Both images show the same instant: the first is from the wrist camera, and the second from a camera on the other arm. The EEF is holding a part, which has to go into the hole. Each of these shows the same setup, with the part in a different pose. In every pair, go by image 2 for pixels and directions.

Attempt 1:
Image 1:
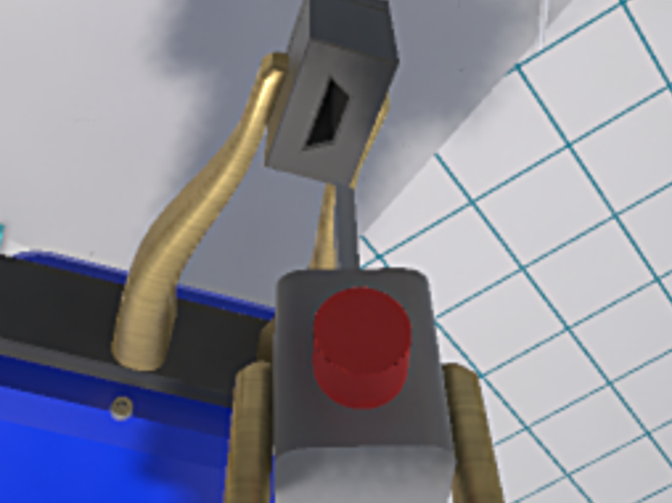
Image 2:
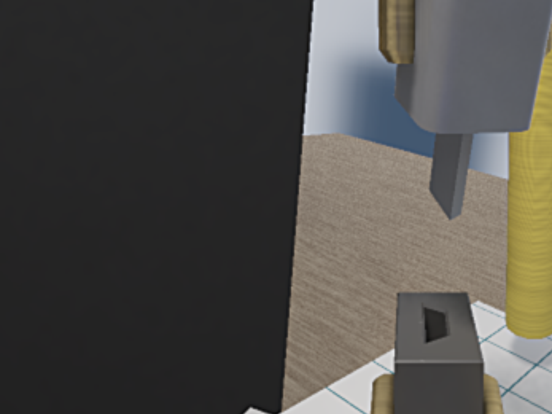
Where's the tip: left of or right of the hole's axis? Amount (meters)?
right, 0.0016 m

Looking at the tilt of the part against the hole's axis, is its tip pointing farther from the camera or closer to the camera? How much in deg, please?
farther, 12°

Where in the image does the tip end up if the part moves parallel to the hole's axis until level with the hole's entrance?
(444, 321)

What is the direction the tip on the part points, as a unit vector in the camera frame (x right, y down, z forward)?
[-0.09, 0.90, 0.42]

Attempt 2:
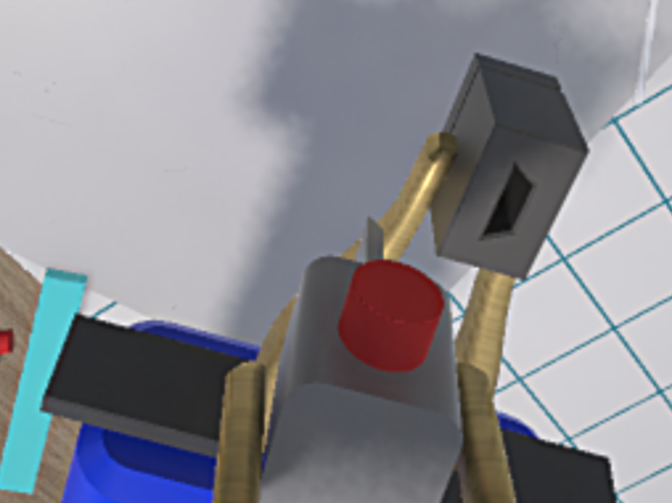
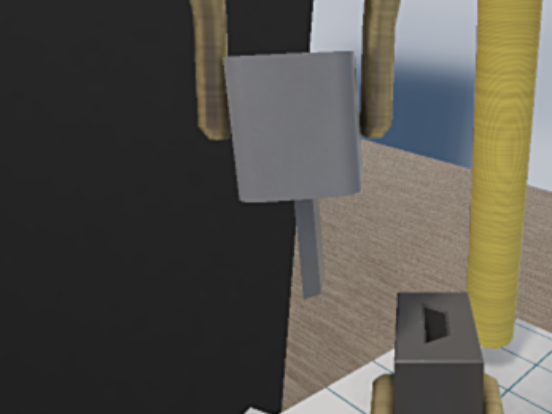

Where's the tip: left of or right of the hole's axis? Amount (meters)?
left, 0.0215 m

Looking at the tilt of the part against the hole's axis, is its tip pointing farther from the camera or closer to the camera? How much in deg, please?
closer, 1°

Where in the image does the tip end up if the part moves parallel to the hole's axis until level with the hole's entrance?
(317, 341)

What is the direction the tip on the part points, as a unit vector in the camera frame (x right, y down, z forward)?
[0.05, 0.98, 0.20]

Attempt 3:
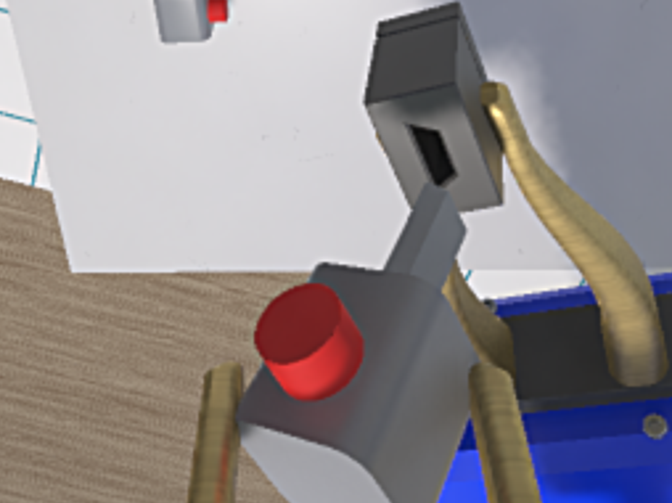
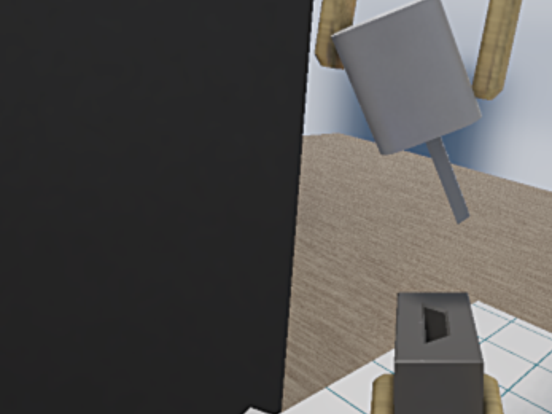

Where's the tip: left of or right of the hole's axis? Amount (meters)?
right, 0.0045 m

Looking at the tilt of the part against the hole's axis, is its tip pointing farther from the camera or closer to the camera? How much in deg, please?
farther, 6°

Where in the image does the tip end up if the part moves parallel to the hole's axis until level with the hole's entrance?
(459, 306)

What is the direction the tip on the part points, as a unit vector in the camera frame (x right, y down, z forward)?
[0.36, 0.89, 0.28]

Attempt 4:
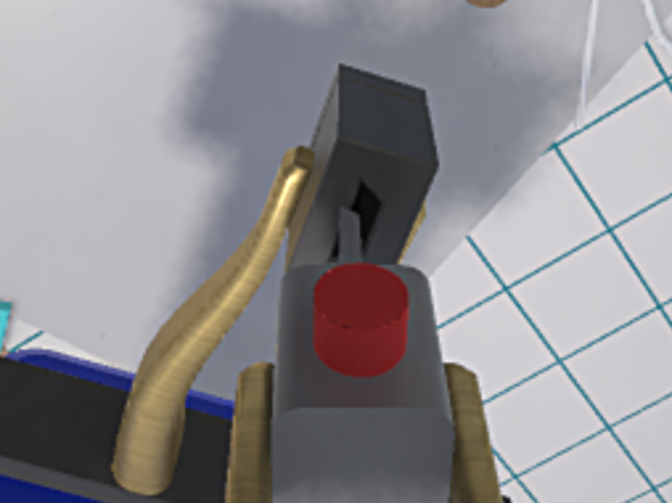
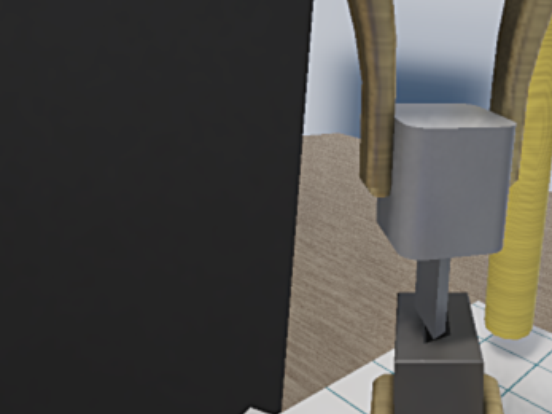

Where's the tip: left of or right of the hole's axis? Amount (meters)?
left, 0.0010 m

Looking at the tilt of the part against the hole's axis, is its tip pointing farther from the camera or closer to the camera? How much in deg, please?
farther, 3°

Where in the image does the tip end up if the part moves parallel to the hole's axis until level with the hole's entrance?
(430, 326)

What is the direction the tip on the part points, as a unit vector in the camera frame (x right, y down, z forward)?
[-0.05, 0.96, 0.27]

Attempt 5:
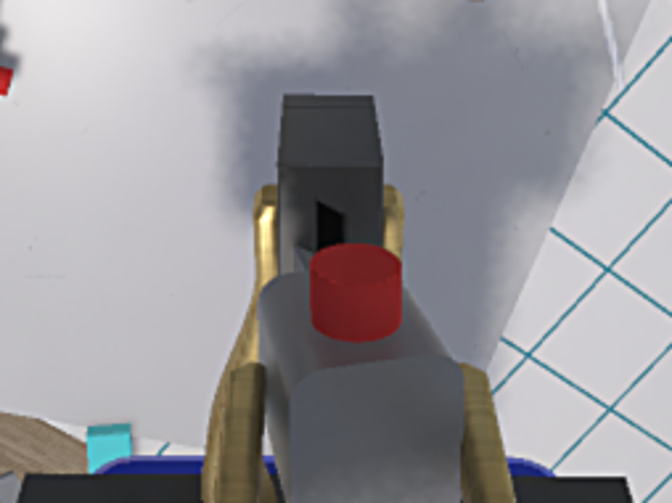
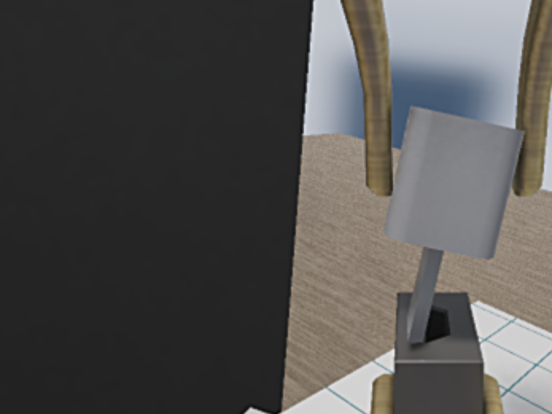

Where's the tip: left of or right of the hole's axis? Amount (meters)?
left, 0.0039 m

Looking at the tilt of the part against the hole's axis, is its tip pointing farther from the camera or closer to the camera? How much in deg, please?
closer, 8°

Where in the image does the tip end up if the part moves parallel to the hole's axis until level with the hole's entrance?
(414, 336)

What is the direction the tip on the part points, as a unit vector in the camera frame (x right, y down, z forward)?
[-0.22, 0.97, 0.09]
